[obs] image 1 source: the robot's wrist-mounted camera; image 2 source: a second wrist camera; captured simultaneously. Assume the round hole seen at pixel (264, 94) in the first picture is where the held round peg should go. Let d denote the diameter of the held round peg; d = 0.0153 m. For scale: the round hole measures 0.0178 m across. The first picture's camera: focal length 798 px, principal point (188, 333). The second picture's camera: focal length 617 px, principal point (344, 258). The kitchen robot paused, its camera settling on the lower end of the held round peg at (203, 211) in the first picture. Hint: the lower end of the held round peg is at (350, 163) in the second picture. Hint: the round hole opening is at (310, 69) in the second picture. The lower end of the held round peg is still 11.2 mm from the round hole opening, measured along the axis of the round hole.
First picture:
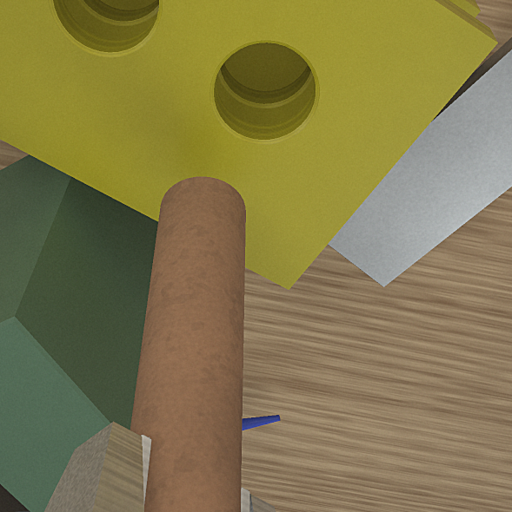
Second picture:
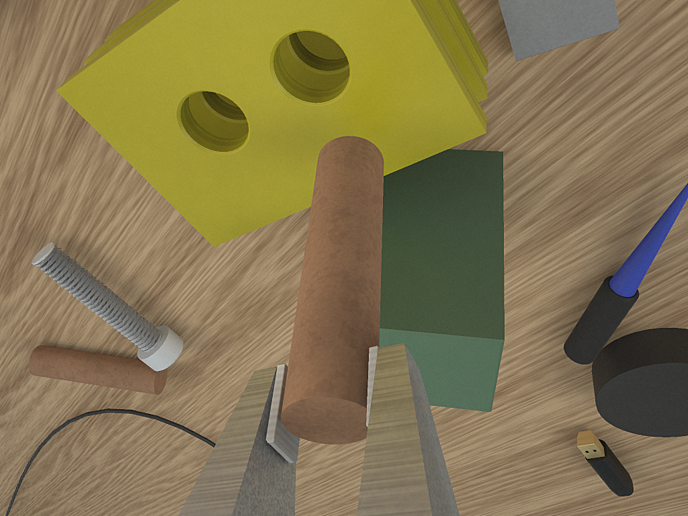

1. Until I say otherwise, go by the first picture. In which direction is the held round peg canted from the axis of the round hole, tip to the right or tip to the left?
Left
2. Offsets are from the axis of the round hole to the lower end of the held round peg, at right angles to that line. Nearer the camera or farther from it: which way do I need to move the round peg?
Nearer the camera.
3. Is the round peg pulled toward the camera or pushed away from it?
pushed
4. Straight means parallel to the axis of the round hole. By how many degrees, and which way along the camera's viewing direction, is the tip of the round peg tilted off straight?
6° toward the camera
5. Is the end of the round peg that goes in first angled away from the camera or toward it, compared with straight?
toward
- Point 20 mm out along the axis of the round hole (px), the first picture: (261, 149)
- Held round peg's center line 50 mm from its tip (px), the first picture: (185, 442)
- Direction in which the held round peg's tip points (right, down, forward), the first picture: [0.06, -0.73, 0.68]
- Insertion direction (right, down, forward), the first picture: [0.09, -0.65, 0.76]
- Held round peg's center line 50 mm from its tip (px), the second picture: (335, 341)
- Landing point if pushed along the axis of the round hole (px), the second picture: (358, 135)
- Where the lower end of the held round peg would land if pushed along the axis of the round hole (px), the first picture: (207, 180)
